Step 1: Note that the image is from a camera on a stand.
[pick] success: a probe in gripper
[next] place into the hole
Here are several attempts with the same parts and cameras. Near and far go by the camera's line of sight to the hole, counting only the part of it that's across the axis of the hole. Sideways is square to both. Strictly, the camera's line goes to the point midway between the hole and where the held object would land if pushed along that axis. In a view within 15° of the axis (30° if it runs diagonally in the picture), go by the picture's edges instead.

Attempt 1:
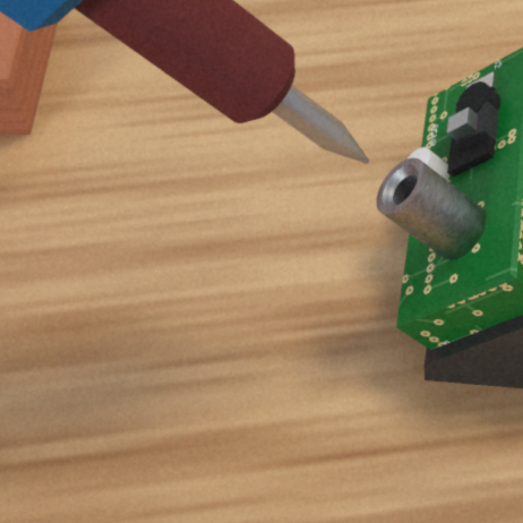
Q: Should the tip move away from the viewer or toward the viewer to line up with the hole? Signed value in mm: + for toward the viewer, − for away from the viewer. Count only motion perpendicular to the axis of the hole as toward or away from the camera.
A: 0
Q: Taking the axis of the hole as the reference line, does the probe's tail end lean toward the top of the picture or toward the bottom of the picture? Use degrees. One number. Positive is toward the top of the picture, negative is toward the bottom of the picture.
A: 0
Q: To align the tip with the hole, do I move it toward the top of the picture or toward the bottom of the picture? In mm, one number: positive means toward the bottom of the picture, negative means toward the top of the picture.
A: 0
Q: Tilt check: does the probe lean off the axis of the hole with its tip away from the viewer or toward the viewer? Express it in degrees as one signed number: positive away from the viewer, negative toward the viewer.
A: 0

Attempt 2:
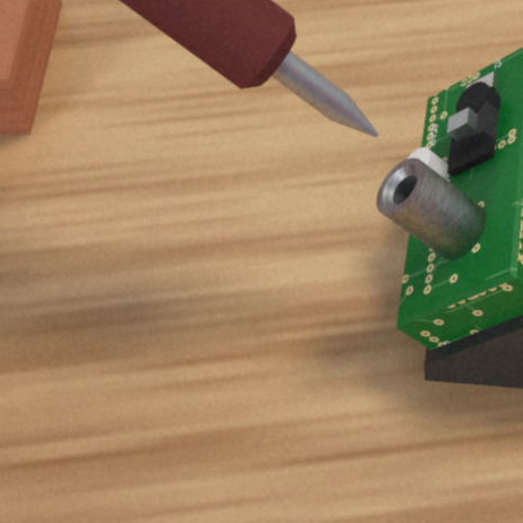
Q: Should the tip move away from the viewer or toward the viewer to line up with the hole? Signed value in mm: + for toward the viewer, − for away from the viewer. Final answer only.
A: 7
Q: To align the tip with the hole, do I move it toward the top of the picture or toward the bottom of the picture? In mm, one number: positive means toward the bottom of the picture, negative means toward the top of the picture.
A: 4
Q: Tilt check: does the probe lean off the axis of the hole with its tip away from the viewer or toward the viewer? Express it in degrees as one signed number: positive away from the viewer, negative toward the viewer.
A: -15

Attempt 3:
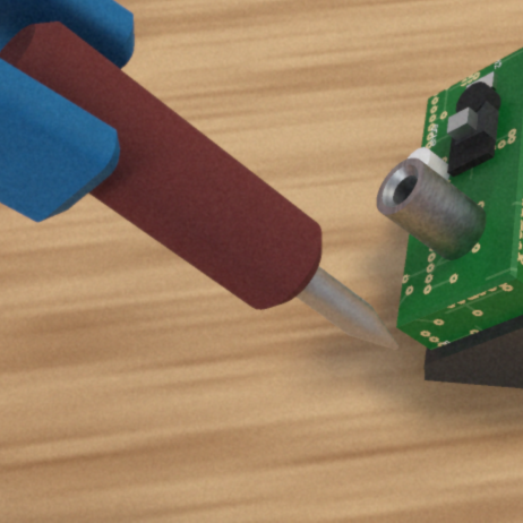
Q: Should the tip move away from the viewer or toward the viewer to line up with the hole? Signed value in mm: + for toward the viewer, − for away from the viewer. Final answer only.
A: -27
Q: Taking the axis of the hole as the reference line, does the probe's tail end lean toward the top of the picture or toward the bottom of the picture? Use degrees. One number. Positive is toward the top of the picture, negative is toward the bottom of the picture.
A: 3
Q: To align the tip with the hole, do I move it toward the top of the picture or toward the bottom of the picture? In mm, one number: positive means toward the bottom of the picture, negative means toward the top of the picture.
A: -20
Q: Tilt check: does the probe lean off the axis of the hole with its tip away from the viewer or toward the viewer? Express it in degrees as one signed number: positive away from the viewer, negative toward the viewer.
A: -2

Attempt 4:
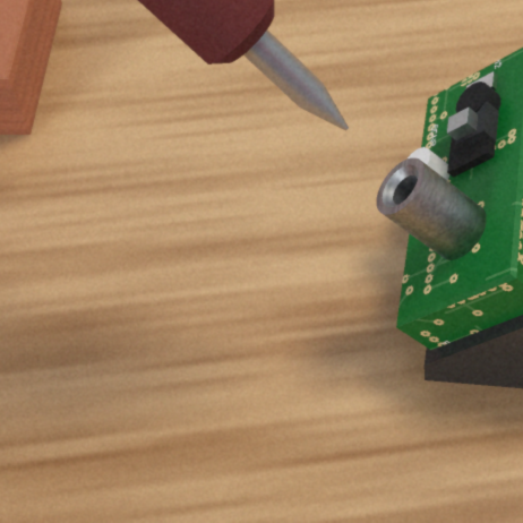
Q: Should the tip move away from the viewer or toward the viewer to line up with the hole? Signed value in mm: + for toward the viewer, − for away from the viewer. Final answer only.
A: -2
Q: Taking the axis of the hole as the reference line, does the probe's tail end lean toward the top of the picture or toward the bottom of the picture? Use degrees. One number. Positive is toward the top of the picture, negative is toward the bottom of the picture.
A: 6
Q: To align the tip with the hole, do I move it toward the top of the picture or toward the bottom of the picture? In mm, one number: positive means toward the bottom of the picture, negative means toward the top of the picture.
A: 2
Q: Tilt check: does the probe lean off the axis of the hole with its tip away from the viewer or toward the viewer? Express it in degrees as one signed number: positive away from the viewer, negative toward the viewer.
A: -9

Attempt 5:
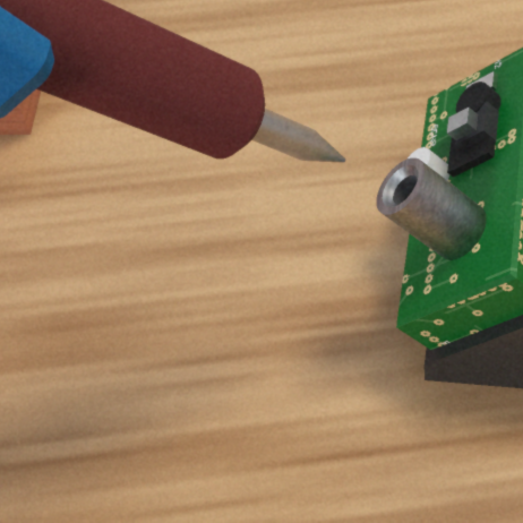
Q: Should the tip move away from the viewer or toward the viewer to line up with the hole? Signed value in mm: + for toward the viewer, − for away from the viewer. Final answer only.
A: 2
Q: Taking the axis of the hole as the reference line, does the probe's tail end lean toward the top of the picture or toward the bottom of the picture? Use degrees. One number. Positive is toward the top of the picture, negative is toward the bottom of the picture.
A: -11
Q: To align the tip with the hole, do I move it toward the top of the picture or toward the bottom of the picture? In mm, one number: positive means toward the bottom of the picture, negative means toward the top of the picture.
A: -2
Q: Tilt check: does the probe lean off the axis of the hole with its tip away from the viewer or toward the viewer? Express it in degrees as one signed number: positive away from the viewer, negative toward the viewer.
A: 10

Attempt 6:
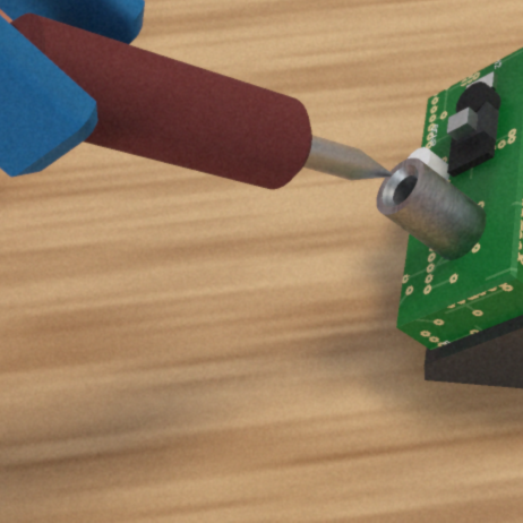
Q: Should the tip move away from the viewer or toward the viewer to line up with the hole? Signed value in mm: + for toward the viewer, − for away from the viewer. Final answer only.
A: 1
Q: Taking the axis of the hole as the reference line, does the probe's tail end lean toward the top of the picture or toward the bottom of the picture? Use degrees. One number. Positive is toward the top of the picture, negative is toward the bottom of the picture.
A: -16
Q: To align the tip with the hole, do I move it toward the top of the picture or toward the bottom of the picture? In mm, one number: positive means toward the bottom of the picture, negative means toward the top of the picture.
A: 0
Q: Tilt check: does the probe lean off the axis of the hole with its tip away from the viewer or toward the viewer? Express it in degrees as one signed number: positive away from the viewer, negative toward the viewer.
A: 11

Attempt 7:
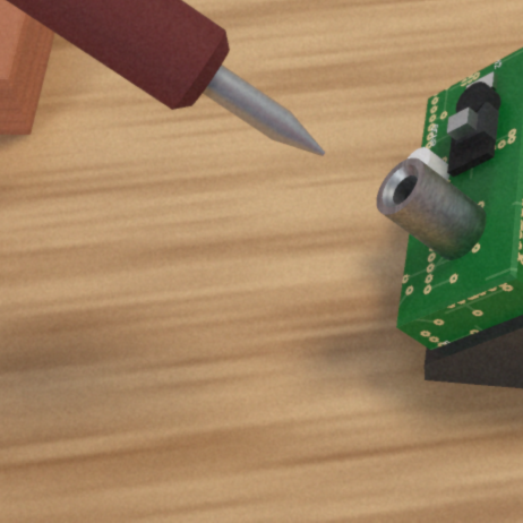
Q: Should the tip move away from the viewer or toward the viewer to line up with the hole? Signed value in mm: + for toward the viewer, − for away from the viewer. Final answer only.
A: -3
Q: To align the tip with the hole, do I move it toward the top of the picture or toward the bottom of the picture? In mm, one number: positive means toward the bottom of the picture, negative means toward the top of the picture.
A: -3
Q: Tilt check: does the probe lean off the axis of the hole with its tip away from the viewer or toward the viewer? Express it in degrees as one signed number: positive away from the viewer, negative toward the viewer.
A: -18

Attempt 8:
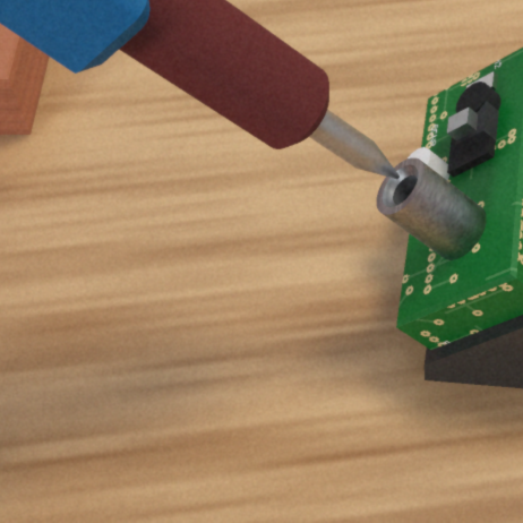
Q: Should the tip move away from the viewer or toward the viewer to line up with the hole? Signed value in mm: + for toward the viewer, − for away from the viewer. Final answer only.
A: 1
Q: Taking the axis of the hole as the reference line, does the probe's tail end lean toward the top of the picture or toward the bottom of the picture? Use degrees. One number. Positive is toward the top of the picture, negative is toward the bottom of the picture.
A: -2
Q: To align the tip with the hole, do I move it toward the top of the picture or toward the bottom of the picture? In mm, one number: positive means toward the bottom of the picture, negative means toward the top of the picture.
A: 1
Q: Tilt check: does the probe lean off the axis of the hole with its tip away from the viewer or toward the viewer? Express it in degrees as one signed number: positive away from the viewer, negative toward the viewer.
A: 3
